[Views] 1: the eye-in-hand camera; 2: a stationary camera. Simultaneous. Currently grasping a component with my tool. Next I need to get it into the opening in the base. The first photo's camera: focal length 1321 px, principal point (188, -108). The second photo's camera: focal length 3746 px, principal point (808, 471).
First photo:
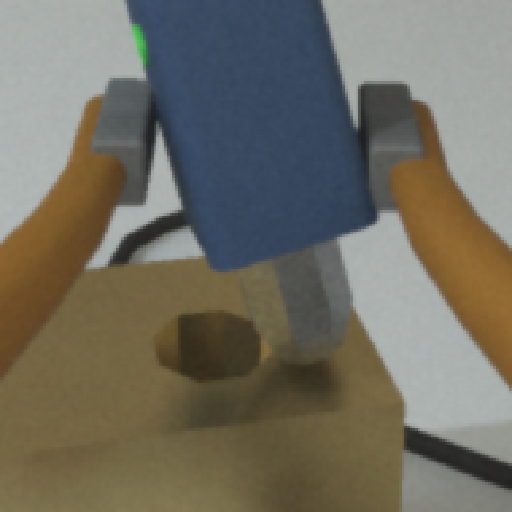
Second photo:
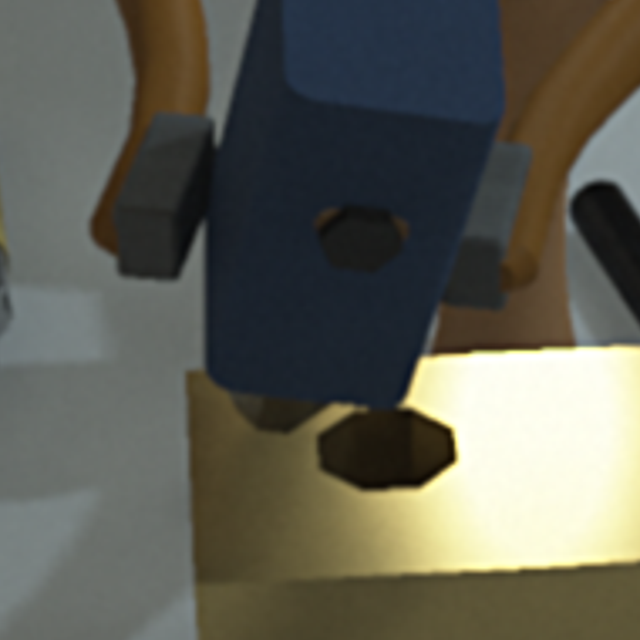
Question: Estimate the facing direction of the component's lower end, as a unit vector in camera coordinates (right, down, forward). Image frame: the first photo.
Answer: [0.26, 0.96, 0.06]
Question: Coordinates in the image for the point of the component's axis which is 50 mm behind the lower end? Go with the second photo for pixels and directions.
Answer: (376, 54)
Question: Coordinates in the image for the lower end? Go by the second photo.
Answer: (272, 405)
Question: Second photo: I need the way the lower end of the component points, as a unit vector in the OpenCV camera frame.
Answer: [-0.29, 0.62, 0.73]
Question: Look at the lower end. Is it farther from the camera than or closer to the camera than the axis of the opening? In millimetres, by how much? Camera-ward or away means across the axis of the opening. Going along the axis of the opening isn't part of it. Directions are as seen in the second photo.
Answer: farther, 6 mm
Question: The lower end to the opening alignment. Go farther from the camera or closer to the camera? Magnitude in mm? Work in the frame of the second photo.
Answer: closer, 6 mm
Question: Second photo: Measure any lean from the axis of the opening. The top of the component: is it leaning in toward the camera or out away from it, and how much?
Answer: In toward the camera, 14 degrees
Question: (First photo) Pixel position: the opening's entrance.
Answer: (211, 344)
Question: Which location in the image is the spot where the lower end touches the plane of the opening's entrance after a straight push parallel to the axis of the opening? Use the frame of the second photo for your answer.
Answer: (273, 419)
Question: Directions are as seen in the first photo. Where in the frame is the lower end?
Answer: (311, 349)
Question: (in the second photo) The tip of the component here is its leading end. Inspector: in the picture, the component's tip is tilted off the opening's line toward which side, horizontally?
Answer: Left
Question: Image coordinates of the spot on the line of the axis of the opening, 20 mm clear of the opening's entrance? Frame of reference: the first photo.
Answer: (211, 198)
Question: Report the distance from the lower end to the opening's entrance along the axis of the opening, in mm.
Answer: 2 mm
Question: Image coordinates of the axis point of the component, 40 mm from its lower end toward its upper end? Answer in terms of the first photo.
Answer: (225, 32)
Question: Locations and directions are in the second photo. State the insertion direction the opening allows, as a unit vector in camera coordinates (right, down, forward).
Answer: [-0.05, 0.80, 0.60]
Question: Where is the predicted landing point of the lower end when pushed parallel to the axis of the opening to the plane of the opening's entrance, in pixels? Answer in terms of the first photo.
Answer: (311, 362)
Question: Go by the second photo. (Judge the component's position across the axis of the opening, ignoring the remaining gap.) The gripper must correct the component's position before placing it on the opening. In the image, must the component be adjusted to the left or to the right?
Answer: To the right
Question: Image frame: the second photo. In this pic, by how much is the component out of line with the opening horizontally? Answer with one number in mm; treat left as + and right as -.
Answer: +11 mm
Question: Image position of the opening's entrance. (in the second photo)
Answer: (387, 448)
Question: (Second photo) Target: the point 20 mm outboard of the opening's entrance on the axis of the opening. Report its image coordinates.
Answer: (384, 282)
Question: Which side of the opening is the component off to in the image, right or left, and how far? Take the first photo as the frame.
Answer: Right, 12 mm
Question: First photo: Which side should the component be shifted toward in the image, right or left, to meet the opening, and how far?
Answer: Left, 12 mm
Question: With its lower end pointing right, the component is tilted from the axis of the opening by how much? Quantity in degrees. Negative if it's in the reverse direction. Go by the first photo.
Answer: 15
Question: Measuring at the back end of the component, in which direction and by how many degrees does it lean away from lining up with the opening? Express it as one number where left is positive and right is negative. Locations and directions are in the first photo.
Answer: +15°
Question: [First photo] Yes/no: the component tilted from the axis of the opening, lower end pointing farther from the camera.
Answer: no
